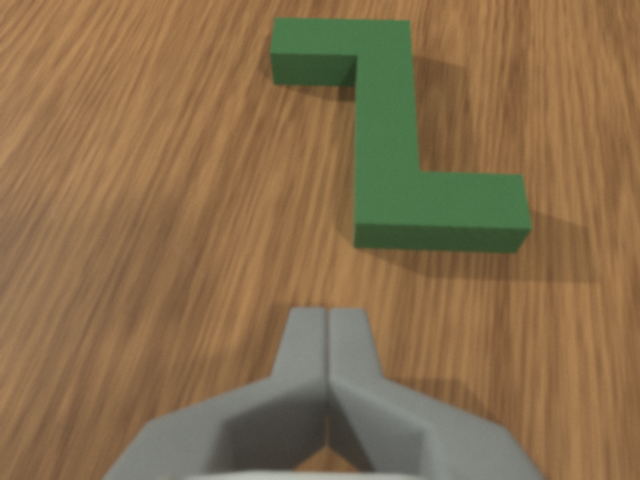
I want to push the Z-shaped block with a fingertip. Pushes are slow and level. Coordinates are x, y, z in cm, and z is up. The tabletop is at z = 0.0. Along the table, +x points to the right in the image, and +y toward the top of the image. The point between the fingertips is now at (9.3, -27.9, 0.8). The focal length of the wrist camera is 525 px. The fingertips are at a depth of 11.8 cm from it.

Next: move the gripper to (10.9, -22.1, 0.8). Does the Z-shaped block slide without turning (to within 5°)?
Yes.

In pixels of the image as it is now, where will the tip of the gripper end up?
(382, 138)

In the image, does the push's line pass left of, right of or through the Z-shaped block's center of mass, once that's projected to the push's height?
Through it

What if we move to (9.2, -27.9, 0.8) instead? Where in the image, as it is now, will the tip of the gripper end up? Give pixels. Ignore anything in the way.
(323, 341)

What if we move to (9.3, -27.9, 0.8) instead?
(327, 341)
